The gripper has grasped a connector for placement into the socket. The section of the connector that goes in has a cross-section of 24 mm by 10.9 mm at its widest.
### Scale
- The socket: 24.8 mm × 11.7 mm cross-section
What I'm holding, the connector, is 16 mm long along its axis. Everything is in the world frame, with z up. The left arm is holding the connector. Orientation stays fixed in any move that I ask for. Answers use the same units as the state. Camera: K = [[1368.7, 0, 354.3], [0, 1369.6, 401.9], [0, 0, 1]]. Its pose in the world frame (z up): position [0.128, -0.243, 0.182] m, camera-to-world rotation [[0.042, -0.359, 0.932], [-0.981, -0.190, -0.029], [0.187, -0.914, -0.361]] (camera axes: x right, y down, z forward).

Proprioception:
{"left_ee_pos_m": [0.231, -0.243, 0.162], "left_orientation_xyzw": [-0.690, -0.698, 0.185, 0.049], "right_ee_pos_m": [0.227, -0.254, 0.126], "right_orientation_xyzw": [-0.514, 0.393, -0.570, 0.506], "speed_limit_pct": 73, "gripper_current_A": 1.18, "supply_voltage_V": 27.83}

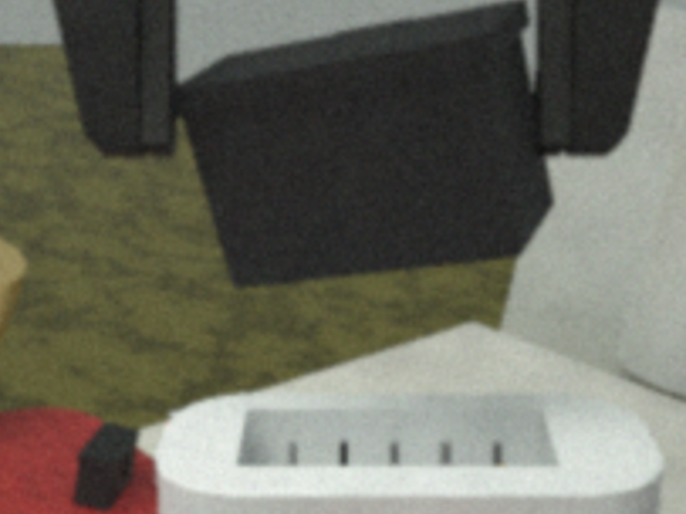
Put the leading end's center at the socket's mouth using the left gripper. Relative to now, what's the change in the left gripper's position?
[-0.004, -0.003, -0.014]
